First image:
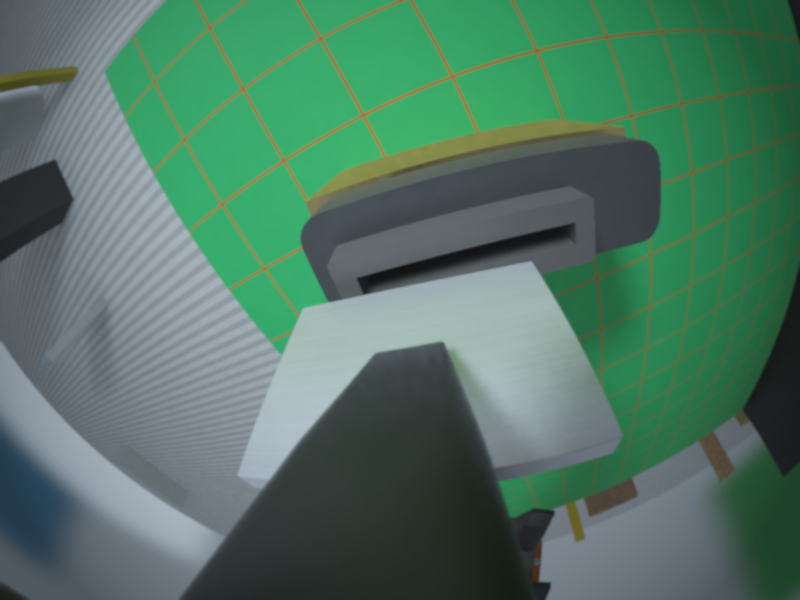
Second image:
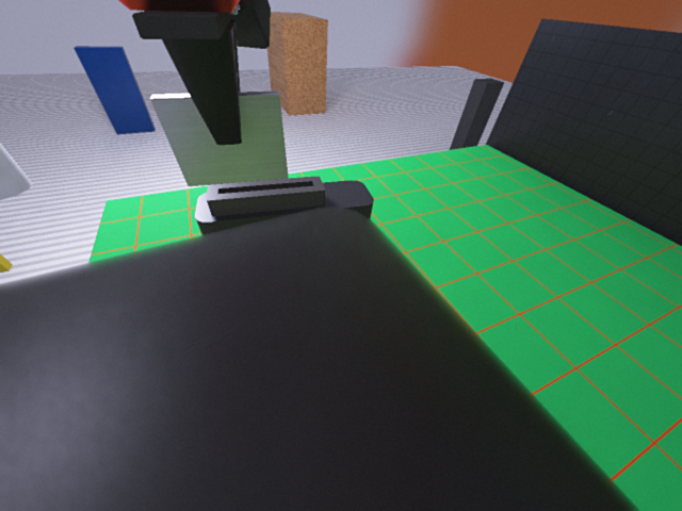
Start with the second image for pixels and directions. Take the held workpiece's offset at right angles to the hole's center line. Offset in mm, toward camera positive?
0.9 mm
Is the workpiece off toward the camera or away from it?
toward
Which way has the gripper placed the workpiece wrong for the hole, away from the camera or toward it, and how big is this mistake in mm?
Toward the camera, 0.9 mm.
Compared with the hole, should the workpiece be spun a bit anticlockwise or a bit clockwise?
anticlockwise
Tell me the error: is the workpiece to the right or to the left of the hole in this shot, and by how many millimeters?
To the left, 16.9 millimeters
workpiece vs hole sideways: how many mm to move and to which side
16.9 mm, right
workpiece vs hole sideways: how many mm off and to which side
16.9 mm, left
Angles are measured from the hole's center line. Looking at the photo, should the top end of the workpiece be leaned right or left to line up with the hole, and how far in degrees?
Right, 2°
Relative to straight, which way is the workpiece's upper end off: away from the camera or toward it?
Its upper end is off toward the camera.
